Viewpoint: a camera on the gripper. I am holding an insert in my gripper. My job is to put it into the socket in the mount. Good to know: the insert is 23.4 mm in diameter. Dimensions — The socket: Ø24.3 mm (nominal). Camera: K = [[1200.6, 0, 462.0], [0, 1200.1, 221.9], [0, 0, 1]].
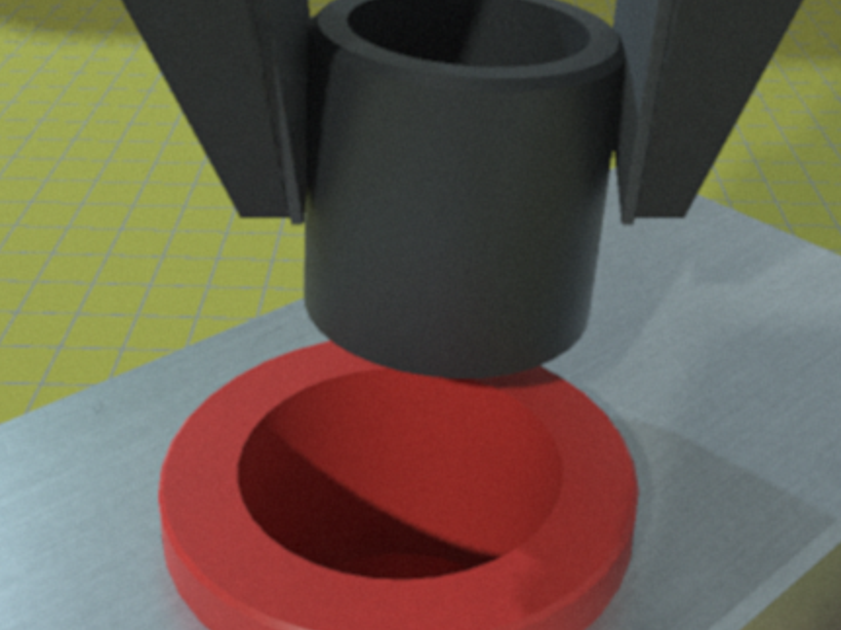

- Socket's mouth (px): [401, 461]
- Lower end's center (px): [447, 297]
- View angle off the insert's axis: 60°
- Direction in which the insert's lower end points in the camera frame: [-0.07, 0.89, 0.45]
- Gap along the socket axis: 6.6 mm
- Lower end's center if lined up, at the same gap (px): [402, 390]
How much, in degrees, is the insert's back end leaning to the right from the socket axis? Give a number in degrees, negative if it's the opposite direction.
+2
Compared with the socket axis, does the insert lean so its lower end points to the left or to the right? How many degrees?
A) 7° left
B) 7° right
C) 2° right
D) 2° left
D
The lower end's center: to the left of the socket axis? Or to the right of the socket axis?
Right
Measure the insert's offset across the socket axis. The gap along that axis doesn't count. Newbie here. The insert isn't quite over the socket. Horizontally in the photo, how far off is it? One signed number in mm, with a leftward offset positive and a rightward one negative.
-3.2 mm
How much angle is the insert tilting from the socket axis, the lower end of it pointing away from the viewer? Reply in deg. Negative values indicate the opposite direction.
-1
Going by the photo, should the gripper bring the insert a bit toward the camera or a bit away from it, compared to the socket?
A bit toward the camera, 13.0 mm.
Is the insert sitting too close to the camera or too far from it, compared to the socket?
Too far
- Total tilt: 2°
